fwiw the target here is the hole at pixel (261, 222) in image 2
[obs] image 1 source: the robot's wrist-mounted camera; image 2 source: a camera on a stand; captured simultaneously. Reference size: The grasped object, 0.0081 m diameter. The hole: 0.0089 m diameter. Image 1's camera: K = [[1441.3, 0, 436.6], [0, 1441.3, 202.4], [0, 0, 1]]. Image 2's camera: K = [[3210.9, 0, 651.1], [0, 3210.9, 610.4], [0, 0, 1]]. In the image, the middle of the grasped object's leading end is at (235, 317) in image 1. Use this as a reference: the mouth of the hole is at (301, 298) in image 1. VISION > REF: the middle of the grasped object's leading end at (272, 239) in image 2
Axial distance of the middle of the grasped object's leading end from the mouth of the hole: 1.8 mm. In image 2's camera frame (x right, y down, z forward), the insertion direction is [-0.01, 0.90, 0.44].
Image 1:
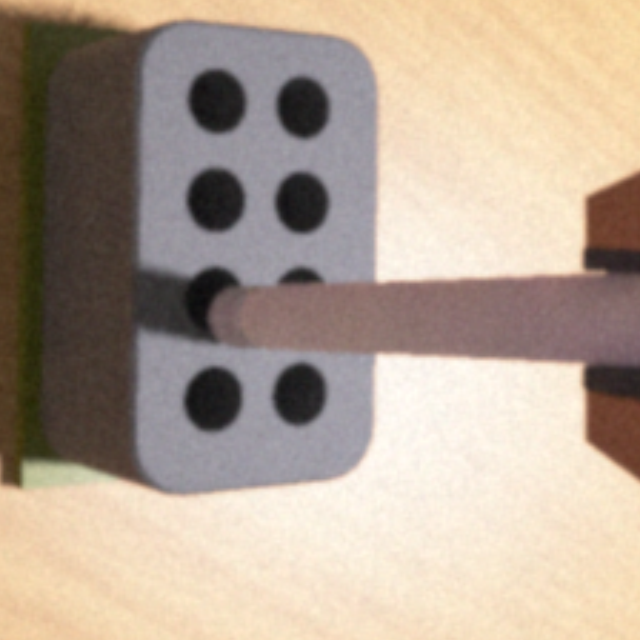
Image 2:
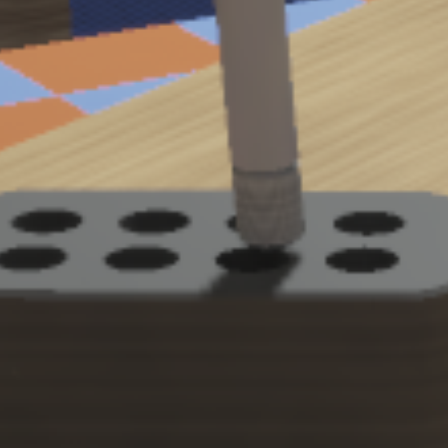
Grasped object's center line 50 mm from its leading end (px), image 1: (434, 318)
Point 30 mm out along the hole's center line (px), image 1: (427, 306)
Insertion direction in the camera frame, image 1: [-0.58, 0.02, 0.81]
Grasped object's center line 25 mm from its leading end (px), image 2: (253, 40)
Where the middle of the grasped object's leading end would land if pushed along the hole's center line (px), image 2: (272, 253)
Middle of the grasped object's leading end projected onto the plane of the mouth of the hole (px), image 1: (229, 316)
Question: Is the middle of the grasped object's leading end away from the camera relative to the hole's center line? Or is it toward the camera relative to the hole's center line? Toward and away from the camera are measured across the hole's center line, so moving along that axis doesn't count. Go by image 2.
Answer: Toward
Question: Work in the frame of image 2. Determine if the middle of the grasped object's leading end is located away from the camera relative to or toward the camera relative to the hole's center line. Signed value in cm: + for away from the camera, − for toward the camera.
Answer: -1.1
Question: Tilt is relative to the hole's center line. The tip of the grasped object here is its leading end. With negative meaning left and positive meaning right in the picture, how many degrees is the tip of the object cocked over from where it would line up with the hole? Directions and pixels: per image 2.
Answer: 3°
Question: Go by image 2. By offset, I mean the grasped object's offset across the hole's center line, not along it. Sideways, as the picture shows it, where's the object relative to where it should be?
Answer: Too far right
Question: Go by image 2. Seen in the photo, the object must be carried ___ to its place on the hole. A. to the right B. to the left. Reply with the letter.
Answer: B
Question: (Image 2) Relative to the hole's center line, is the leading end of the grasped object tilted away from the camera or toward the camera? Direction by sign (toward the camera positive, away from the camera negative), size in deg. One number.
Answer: -4
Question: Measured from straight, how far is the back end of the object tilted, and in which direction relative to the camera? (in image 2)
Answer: 4°, toward the camera
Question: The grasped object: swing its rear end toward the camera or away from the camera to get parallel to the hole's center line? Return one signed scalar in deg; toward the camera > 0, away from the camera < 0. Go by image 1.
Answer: -4
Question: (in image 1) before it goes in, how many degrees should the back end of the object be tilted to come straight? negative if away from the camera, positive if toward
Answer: -4°
